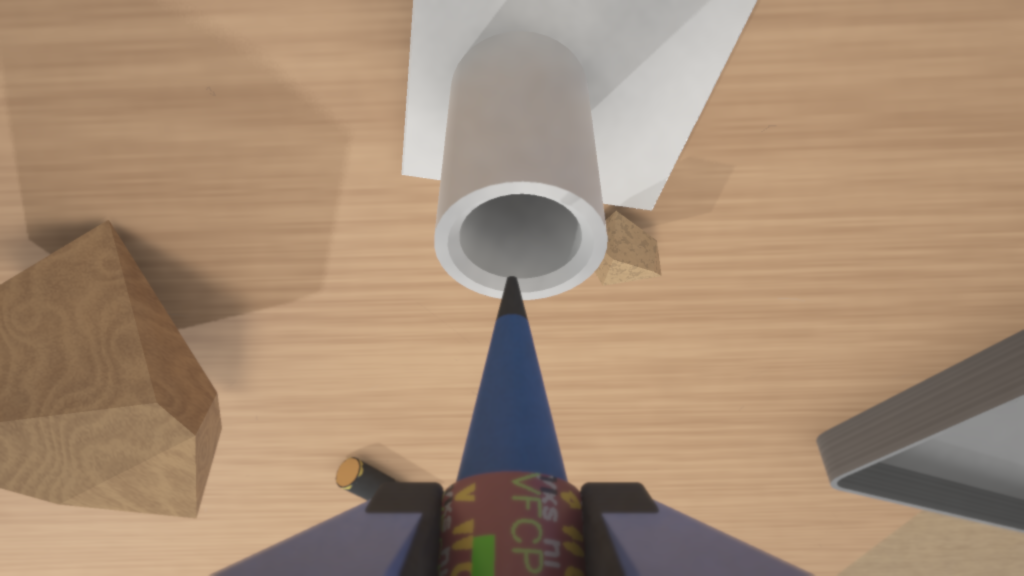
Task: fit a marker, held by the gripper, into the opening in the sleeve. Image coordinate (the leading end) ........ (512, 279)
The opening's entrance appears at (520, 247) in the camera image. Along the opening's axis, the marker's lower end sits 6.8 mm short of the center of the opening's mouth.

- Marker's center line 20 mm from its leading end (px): (512, 385)
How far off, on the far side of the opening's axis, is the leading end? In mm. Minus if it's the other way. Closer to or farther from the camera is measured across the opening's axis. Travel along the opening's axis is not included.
0.4
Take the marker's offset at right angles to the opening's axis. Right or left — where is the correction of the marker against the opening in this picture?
Right
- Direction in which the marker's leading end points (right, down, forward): [0.00, -0.78, 0.63]
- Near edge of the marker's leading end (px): (511, 275)
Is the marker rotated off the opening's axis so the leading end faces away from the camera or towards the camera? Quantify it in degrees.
0.2° away
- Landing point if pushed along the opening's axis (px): (512, 248)
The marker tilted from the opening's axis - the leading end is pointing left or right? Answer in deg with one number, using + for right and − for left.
-0.1
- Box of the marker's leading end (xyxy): [506, 275, 517, 282]
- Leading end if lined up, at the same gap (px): (520, 277)
